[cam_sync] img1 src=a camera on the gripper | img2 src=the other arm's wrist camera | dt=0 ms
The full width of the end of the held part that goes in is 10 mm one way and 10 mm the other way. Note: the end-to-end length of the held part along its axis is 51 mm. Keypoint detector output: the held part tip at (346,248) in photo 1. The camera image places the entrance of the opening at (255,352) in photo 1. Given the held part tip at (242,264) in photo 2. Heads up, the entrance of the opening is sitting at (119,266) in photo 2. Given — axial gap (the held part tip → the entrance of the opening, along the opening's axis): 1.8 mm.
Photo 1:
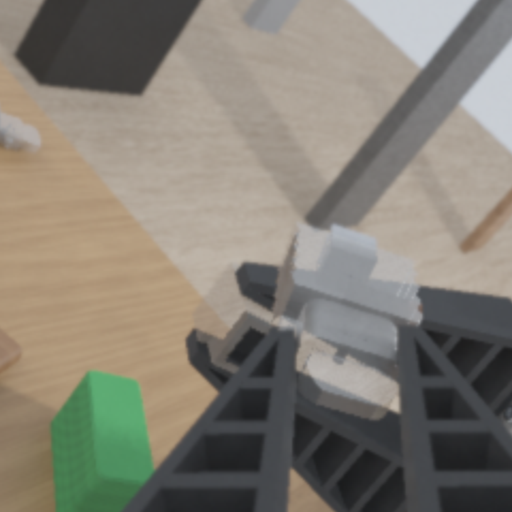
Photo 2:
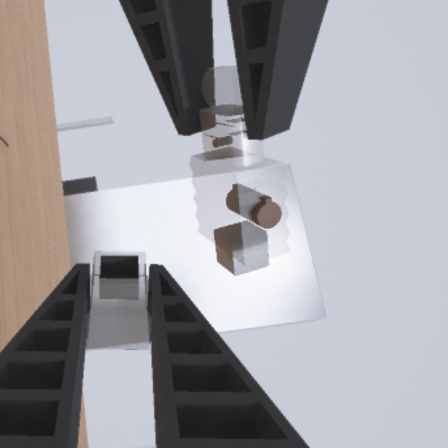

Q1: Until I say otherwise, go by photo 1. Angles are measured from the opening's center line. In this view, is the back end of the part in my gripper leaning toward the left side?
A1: Yes
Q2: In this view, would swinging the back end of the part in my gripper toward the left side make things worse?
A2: Yes
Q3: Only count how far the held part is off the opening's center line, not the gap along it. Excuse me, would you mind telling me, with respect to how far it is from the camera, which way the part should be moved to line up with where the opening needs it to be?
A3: Farther from the camera
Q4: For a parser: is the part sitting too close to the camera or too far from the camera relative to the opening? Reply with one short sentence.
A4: It is too close to the camera.
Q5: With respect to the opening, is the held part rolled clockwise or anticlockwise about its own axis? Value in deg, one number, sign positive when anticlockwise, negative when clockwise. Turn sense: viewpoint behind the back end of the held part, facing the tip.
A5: 18
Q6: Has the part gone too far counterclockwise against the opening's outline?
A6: Yes
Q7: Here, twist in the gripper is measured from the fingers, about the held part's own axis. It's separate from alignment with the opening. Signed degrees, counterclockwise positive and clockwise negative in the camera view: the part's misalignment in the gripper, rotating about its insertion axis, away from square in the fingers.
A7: -21°
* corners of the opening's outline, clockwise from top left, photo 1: (250,326), (286,344), (260,377), (223,360)
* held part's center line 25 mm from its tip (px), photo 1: (346,314)
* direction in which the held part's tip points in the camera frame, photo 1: [0.00, -0.50, 0.86]
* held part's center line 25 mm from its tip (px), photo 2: (234,174)
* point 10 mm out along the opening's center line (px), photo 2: (119,235)
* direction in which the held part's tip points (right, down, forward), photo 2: [0.17, 0.93, 0.34]
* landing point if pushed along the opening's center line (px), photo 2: (241,270)
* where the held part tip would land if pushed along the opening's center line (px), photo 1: (343,245)
